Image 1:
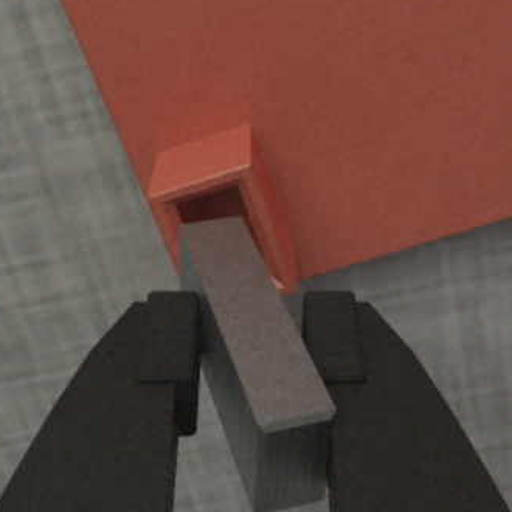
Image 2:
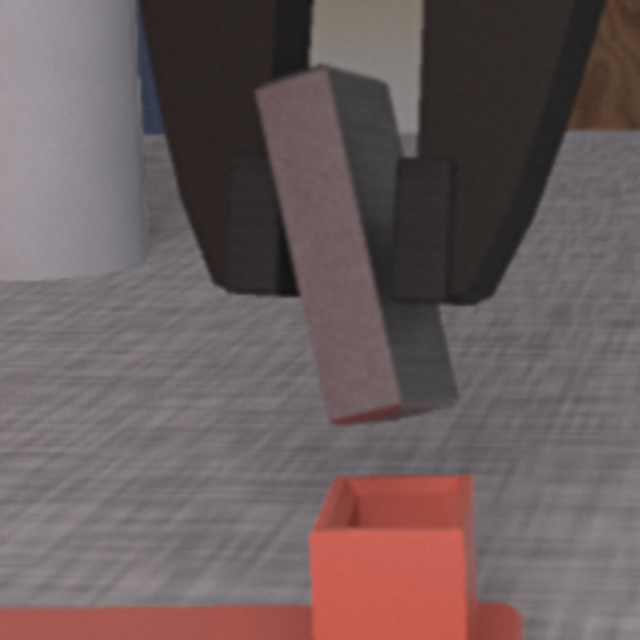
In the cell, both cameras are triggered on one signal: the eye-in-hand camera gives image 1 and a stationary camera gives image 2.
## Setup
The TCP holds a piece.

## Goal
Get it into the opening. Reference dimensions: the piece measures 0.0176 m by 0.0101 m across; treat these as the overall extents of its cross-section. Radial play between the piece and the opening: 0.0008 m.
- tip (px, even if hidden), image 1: (208, 261)
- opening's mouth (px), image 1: (224, 245)
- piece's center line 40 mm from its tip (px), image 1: (286, 447)
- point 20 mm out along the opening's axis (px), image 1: (221, 302)
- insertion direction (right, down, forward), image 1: [0.00, -0.44, 0.90]
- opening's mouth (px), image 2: (395, 501)
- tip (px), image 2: (396, 415)
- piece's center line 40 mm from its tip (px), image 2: (328, 108)
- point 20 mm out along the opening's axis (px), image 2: (389, 349)
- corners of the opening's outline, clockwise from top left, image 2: (357, 481), (444, 480), (435, 522), (341, 523)
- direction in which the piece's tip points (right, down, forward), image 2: [0.22, 0.97, -0.07]
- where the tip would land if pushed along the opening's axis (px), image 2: (400, 509)
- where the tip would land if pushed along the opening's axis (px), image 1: (211, 228)
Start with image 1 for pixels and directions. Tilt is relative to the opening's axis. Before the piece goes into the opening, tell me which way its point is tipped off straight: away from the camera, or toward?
Toward
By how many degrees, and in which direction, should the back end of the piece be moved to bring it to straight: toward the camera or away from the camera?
10.3°, toward the camera
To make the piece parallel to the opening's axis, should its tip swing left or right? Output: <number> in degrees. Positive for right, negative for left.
17.6
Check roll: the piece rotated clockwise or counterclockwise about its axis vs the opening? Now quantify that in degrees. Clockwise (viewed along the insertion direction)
clockwise, 18.9 degrees
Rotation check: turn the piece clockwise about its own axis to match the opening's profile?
no
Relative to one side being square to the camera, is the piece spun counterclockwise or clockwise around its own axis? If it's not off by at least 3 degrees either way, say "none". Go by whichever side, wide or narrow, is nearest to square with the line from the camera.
clockwise
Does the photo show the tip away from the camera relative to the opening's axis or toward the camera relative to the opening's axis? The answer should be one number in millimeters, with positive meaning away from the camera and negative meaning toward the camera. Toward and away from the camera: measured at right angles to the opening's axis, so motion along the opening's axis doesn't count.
-3.2
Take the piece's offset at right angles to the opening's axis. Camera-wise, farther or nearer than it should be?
Nearer
